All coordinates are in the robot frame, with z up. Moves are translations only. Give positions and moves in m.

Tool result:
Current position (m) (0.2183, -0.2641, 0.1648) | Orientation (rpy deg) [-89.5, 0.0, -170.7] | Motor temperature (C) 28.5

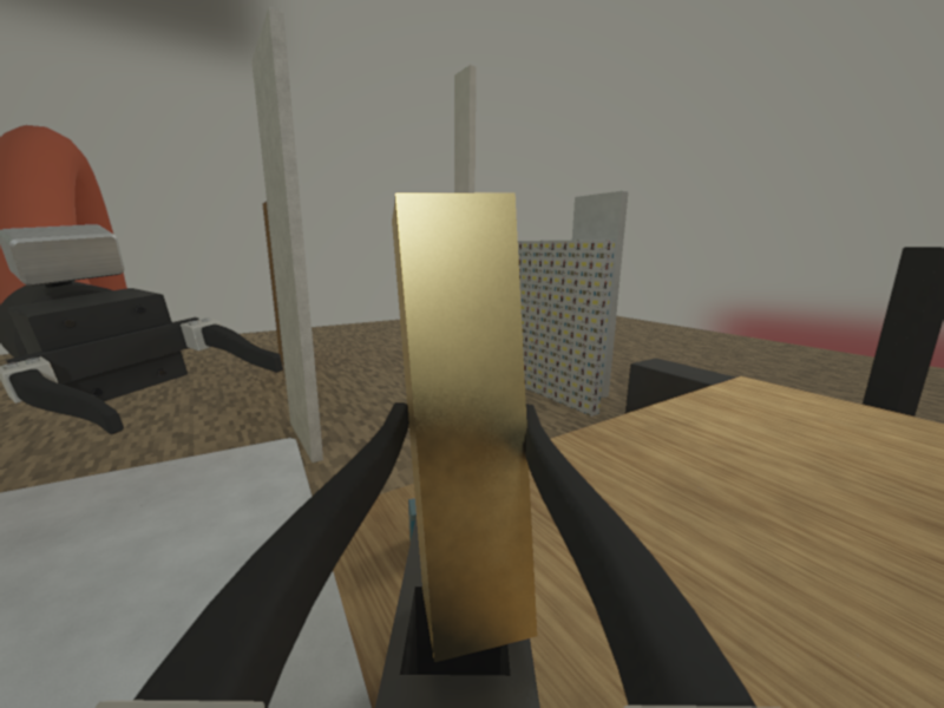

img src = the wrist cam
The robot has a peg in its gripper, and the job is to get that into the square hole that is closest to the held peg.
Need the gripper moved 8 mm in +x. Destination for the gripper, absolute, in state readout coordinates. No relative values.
(0.2263, -0.2641, 0.1648)
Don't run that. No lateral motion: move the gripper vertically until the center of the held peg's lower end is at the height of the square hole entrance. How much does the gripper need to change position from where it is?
(0.0000, 0.0000, -0.0061)
